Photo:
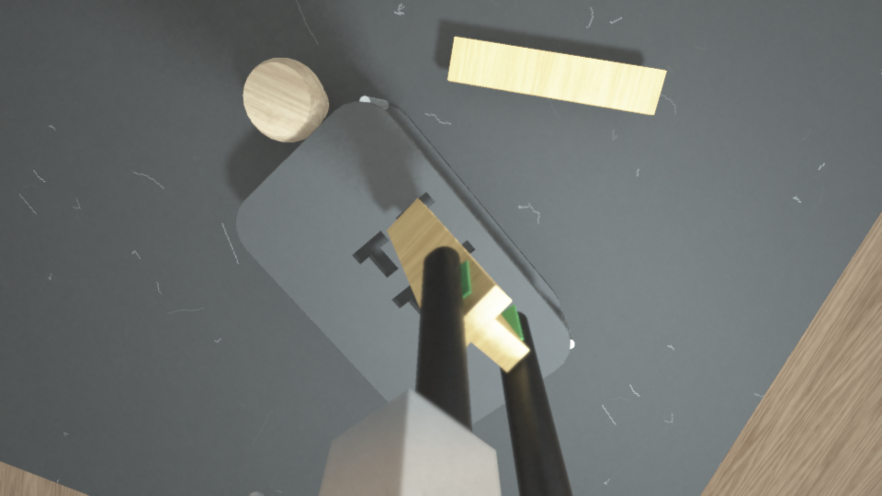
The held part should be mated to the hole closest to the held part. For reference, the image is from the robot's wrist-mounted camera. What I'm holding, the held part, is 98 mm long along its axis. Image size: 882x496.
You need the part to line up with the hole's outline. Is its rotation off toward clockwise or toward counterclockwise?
It's off toward counterclockwise.
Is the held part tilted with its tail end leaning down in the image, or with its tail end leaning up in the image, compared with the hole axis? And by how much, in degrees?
3° down
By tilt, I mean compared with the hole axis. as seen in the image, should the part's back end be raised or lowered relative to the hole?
it should be raised.
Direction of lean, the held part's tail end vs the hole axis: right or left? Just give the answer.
right
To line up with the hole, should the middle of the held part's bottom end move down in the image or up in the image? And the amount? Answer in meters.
0.0007 m up
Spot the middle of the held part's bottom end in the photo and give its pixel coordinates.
(417, 228)
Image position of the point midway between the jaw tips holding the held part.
(477, 293)
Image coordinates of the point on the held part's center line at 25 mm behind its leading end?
(429, 245)
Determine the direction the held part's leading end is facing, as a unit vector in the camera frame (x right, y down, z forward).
[-0.23, -0.30, 0.93]
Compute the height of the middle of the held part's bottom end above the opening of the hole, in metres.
0.0129
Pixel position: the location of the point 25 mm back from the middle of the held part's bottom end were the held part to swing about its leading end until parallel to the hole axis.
(406, 243)
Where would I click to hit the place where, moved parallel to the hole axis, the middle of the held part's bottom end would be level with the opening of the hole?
(422, 222)
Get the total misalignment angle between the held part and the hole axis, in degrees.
21
